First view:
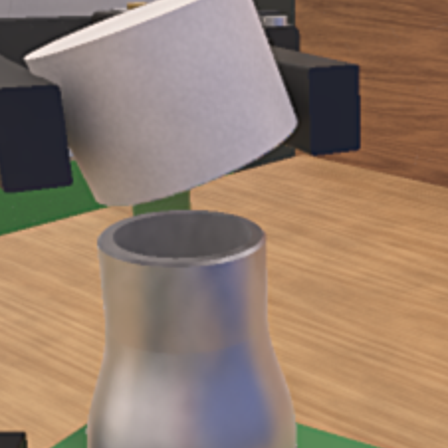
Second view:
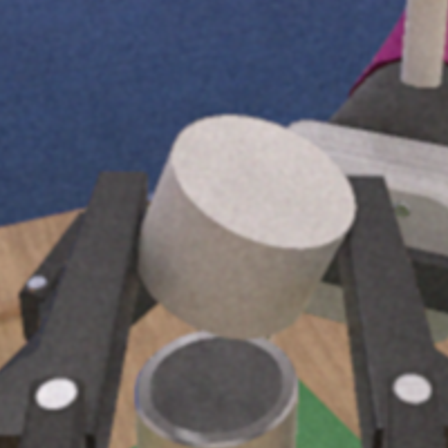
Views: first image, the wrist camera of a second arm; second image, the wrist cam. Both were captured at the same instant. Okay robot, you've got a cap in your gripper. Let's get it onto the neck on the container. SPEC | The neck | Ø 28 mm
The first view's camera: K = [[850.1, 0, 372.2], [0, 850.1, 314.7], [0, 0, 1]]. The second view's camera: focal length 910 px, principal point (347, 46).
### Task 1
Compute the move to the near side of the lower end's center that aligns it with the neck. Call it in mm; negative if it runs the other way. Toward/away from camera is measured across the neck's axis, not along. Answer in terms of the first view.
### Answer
-10.9
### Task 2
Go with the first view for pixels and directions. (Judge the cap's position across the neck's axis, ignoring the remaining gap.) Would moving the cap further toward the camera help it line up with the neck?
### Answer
No
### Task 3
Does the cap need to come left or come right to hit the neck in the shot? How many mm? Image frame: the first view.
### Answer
Left, 2.8 mm
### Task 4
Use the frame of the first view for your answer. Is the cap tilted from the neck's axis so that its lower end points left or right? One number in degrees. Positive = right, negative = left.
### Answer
21
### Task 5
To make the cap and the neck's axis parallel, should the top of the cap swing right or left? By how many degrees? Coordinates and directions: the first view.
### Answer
21° right
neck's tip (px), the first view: (183, 234)
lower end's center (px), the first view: (197, 158)
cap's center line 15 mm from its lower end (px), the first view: (155, 61)
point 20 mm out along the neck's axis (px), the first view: (176, 114)
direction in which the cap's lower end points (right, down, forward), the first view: [0.31, 0.84, 0.45]
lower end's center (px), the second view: (224, 267)
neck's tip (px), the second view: (216, 381)
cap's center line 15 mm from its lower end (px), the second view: (252, 205)
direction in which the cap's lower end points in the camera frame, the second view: [-0.38, 0.81, 0.45]
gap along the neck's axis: 15.7 mm
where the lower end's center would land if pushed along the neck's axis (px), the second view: (224, 337)
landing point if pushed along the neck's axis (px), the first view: (201, 256)
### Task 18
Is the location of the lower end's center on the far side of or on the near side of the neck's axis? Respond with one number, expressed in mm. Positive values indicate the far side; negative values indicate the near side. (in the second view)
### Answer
11.2
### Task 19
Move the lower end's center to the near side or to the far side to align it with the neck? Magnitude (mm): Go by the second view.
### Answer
11.2 mm to the near side
